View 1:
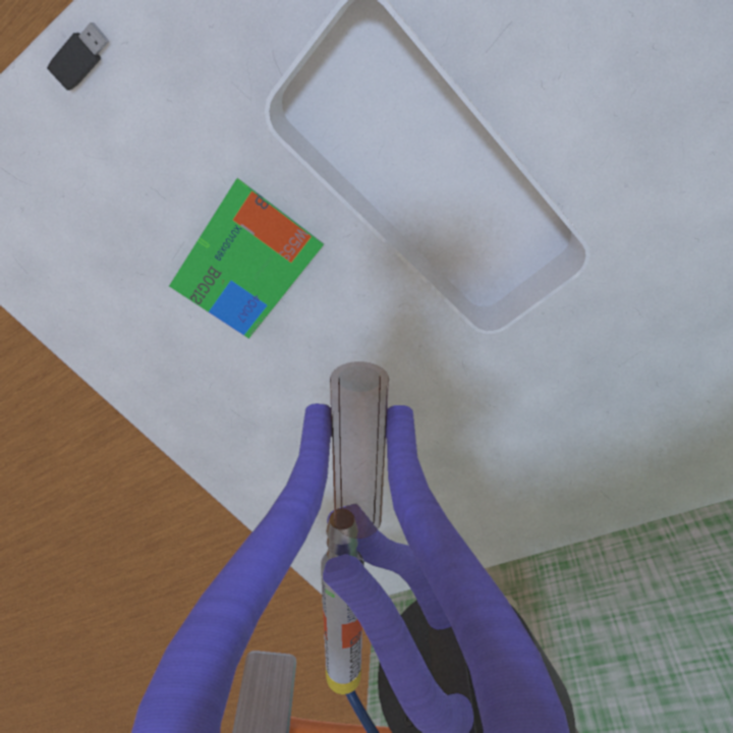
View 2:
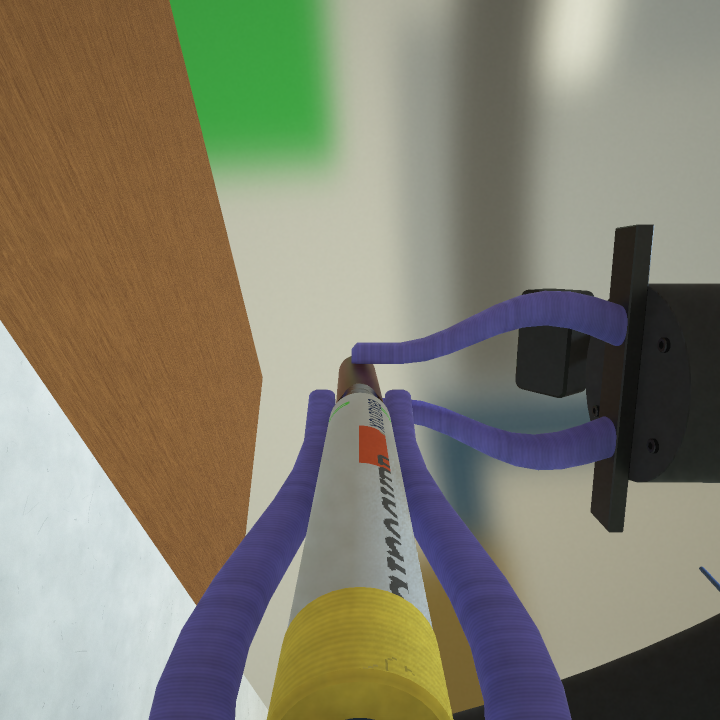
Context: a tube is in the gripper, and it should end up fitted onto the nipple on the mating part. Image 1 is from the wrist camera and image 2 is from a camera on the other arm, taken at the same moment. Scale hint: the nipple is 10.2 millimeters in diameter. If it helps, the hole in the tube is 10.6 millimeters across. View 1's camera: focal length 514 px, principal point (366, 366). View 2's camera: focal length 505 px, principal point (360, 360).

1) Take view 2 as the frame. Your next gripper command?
Shift the tube 4.9 mm closer to the camera. Then slide it straight on.
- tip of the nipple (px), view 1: (342, 519)
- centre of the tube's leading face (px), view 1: (357, 518)
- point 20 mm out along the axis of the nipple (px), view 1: (341, 475)
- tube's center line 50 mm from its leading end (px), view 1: (359, 391)
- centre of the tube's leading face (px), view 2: (360, 412)
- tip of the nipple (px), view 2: (359, 396)
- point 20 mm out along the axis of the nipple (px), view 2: (359, 381)
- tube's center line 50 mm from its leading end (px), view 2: (357, 375)
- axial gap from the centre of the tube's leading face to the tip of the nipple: 0.3 mm
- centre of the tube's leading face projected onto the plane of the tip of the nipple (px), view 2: (360, 412)
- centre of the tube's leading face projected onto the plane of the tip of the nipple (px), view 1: (357, 519)

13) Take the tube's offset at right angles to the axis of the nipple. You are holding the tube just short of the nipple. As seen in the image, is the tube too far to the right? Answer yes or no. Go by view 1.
Yes
